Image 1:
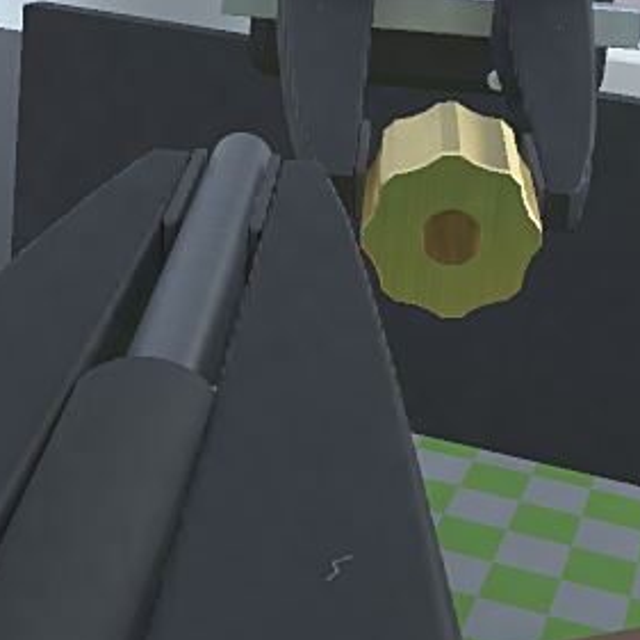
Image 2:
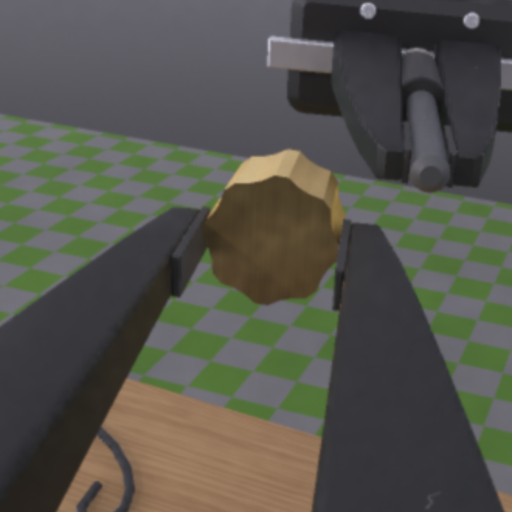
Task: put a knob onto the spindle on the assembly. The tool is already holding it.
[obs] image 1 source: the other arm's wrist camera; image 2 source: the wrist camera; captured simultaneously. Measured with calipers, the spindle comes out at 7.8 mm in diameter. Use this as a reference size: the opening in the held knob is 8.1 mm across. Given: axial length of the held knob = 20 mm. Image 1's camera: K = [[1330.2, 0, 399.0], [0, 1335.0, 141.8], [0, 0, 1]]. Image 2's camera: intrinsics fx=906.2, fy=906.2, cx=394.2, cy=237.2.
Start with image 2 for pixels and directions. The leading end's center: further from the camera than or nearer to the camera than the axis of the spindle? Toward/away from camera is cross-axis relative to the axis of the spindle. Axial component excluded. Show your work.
Image 2: leading end at (284, 209), spindle at (430, 176)
Image 1: leading end at (451, 237), spindle at (244, 157)
Let g be the gap along the axis, d the offset away from image 2's camera, and s the offset to the right in image 2
s ≈ -27.5 mm
In image 2 it looks 2.4 mm out along the axis: 0.28 g + 0.92 d + 0.26 s = 2.4
In image 1 it looks -1.0 mm out along the axis: 0.34 g - 0.89 d - 0.29 s = -1.0
Solving: g = 0.4 mm, d = 10.2 mm
Final answer: further
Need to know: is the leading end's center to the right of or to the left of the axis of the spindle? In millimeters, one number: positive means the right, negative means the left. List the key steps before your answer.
Leading end at (284, 209), spindle at (430, 176)
Gap along the axis ≈ 0.6 mm
Pushed straight on, it lands at (284, 208)
Its miss has a component of 140.6 px to the left
Scale that way ≈ 5.12 px/mm
Offset = 140.6 / 5.12 = 27.5 mm
Final answer: -27.5
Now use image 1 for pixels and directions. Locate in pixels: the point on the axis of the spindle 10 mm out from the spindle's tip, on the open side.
(252, 133)
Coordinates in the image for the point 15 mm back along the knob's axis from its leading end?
(448, 194)
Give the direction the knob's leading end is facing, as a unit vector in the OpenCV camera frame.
[-0.01, 0.35, -0.94]
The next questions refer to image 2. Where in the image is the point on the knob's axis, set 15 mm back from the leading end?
(274, 232)
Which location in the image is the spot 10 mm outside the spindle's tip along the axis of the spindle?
(432, 191)
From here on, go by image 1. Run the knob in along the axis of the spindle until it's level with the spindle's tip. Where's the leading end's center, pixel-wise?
(451, 239)
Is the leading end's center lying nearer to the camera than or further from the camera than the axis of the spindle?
further
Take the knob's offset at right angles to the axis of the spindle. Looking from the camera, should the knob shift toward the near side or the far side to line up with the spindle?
Near side
